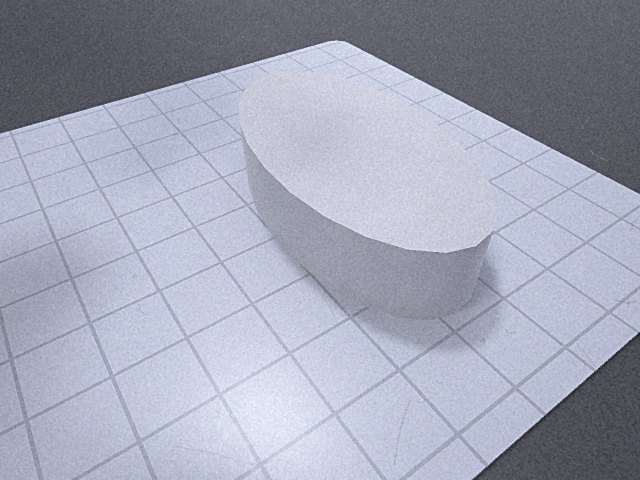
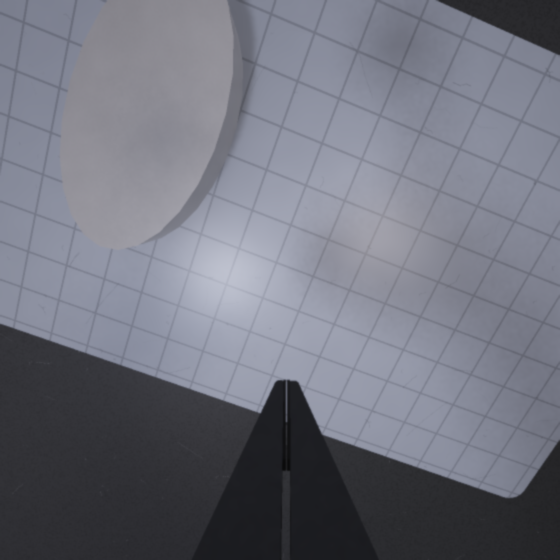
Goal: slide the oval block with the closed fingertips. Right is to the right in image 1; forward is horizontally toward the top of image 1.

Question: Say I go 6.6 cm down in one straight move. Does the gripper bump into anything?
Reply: No
